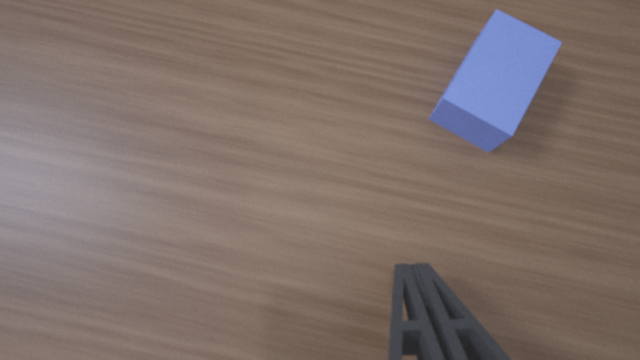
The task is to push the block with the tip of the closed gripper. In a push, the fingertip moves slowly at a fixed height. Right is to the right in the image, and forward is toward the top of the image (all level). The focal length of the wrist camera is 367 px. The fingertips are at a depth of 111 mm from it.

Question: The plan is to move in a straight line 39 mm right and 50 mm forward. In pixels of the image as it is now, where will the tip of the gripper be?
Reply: (518, 114)

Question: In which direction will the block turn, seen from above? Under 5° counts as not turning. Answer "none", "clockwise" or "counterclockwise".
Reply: counterclockwise

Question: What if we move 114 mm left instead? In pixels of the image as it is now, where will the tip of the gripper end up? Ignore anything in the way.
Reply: (31, 268)
